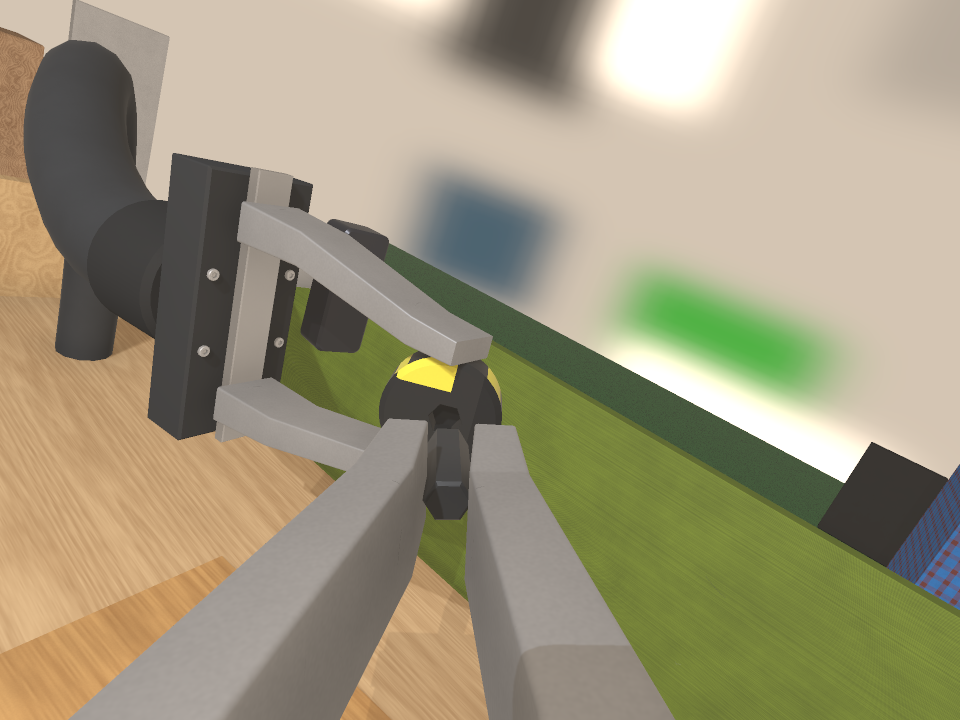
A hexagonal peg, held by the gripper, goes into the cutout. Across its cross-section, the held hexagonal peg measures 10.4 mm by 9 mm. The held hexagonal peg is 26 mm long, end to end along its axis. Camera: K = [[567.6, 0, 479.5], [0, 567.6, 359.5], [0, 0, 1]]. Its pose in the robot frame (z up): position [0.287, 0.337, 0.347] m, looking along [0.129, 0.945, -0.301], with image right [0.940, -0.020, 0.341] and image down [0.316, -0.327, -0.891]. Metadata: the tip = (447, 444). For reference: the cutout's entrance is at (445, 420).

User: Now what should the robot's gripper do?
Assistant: Tilt the hexagonal peg's tail end 6° left, pivoting on its tip. Roll it 12° clockwise, as seen from its tail end. Shift the hexagonal peg 2.2 mm left and 18.6 mm to the far side. Then push it straight in.

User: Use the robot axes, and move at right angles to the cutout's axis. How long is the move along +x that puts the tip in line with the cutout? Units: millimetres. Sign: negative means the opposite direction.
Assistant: +0.1

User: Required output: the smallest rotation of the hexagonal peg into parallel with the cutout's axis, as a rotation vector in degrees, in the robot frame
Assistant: [1, 0, -6]

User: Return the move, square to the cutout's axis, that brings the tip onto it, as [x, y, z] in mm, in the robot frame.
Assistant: [0.1, -0.3, -18.8]

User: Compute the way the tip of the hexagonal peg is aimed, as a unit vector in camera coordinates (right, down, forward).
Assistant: [-0.06, -0.31, 0.95]

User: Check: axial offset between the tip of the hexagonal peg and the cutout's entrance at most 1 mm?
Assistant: no

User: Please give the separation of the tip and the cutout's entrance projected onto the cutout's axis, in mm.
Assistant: 56.8 mm

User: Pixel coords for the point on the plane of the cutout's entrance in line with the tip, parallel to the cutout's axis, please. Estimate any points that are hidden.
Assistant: (462, 372)
